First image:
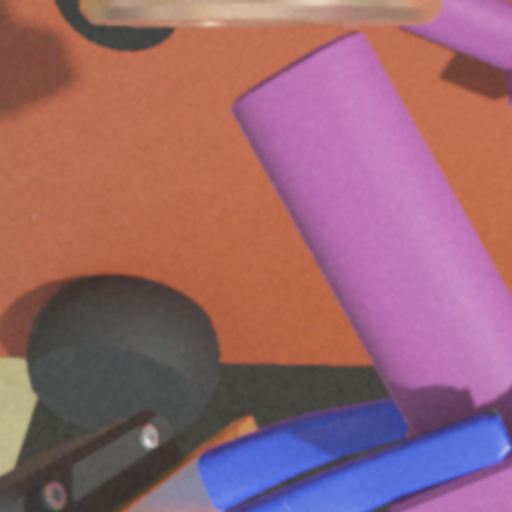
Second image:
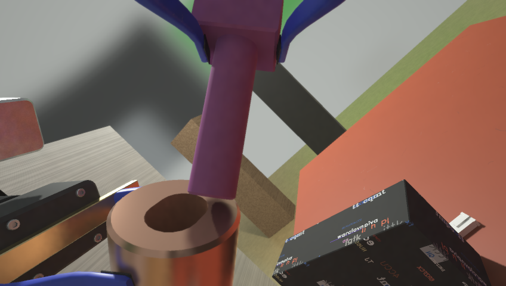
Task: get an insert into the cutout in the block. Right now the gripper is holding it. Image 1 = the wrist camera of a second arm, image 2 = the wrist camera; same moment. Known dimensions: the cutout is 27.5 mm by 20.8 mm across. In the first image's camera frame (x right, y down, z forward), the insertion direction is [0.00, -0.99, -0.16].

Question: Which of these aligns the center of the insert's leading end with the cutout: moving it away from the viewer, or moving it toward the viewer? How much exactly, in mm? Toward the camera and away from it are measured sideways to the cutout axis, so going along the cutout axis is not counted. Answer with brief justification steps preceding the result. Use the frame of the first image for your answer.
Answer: The first image: tip at (293, 67), cutout at (251, 24)
The second image: tip at (212, 196), cutout at (178, 210)
Let g be the gap along the axis, d the offset away from the first image's camera, and s the offset to the right in the first image
s ≈ 6.6 mm
In the first image it looks 6.9 mm out along the axis: 1.0 g + 0.02 d = 6.9
In the second image it looks 13.2 mm across the axis (right is positive): 0.82 d + 0.58 s = 13.2
Solving: g = 6.7 mm, d = 11.4 mm
Answer: 11.4 mm toward
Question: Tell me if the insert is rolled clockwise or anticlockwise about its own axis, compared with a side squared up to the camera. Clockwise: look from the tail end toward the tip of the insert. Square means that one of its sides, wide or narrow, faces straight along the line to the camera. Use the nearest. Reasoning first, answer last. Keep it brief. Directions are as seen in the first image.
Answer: Across its tip, its midline runs from (236, 102) to (354, 31)
Square to the camera, that would run from (233, 102) to (355, 32)
So it's rolled about 12° anticlockwise
Answer: anticlockwise
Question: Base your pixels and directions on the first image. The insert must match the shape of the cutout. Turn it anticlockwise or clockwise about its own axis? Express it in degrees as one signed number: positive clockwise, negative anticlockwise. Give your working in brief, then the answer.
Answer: Across its tip, its midline runs from (236, 102) to (354, 31)
Matched to the cutout, that would run from (232, 102) to (355, 32)
So it's rolled about 14° anticlockwise
Answer: 14
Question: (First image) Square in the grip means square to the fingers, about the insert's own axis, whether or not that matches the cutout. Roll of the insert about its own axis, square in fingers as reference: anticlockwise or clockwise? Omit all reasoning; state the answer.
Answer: clockwise
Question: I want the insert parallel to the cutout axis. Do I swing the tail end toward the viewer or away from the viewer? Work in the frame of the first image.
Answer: away
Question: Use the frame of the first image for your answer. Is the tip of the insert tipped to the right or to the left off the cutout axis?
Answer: left
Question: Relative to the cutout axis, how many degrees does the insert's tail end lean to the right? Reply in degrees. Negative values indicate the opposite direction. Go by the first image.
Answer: 29
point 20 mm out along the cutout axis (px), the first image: (251, 158)
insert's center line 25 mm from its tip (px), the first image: (369, 202)
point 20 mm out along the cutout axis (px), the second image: (178, 165)
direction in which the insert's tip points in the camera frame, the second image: [-0.15, 0.97, -0.19]
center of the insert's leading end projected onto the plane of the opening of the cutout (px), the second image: (211, 210)
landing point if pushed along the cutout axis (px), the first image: (293, 25)
